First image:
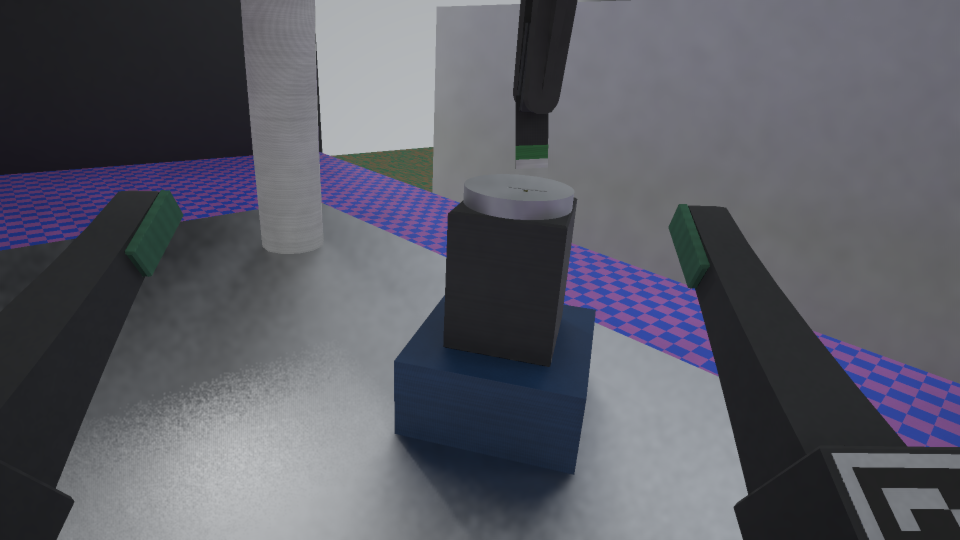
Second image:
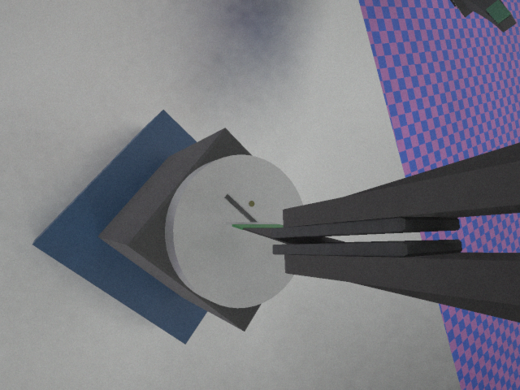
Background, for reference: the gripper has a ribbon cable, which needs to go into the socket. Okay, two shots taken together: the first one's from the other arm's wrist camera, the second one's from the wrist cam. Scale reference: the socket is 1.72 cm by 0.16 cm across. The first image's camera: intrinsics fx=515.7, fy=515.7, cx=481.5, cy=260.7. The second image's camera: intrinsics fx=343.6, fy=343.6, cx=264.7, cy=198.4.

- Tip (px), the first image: [531, 168]
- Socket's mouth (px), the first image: [527, 189]
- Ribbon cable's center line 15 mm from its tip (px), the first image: [532, 133]
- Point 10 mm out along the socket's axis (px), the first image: [529, 166]
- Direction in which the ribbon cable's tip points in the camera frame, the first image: [0.02, 0.97, 0.25]
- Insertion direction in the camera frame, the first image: [-0.06, 0.93, 0.37]
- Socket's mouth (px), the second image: [245, 212]
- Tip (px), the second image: [249, 223]
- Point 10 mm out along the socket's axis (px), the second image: [261, 212]
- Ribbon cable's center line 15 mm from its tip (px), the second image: [278, 231]
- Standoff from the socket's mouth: 0.0086 m
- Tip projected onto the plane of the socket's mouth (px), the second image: [236, 223]
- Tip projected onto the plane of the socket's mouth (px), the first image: [530, 187]
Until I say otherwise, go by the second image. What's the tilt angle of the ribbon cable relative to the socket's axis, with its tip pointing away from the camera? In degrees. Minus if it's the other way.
-1
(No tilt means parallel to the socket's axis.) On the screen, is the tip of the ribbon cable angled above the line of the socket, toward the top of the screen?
Yes
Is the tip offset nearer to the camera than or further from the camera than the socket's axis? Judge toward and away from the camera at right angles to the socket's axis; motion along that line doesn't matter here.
Nearer
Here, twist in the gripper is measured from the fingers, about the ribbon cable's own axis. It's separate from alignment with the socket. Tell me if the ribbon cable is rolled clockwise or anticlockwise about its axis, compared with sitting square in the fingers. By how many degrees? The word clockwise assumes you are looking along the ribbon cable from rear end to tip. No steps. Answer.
0 degrees
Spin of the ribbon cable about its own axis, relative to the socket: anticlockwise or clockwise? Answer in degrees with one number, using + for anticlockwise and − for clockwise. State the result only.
38
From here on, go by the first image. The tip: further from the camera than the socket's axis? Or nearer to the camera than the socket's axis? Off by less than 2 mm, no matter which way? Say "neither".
Further
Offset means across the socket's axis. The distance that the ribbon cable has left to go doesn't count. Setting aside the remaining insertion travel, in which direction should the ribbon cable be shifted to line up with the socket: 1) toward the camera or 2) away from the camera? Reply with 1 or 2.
1
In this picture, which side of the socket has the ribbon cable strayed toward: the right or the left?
It has strayed toward the right.
